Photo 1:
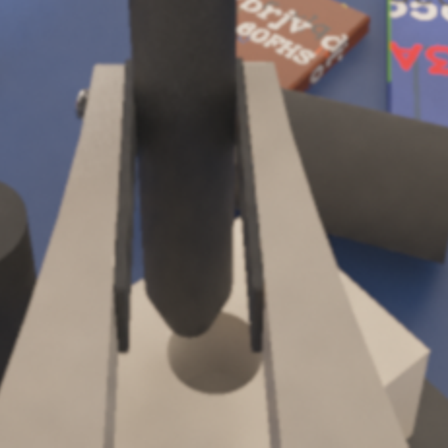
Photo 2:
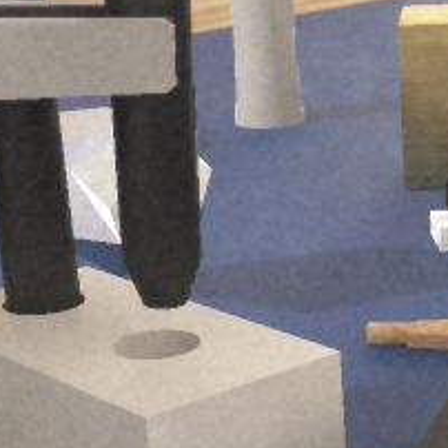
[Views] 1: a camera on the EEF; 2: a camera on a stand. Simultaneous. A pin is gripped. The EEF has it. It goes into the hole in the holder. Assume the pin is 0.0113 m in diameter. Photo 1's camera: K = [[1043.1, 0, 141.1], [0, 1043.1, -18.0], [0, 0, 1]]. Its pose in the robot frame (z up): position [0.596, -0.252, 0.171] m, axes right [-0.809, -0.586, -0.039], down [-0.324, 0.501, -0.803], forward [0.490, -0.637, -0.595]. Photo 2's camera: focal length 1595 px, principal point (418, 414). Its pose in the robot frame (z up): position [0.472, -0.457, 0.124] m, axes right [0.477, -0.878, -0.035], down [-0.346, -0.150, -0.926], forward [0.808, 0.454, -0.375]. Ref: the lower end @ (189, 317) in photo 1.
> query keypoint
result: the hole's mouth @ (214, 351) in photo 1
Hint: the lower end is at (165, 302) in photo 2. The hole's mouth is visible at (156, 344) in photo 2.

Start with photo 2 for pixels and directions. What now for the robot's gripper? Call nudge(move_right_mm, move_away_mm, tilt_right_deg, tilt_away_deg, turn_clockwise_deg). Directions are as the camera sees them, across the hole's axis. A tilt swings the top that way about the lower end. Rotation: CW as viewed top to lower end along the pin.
nudge(-1.8, -3.1, -2, 0, 0)
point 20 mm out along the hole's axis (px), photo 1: (214, 252)
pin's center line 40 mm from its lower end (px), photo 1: (184, 80)
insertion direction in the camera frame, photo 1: [0.04, 0.80, 0.60]
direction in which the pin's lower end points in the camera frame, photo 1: [0.04, 0.83, 0.56]
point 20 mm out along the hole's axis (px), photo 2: (142, 205)
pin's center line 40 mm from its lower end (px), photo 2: (148, 14)
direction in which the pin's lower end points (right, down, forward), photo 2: [0.00, 0.93, 0.37]
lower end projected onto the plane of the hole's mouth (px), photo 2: (168, 336)
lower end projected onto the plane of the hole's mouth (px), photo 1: (189, 340)
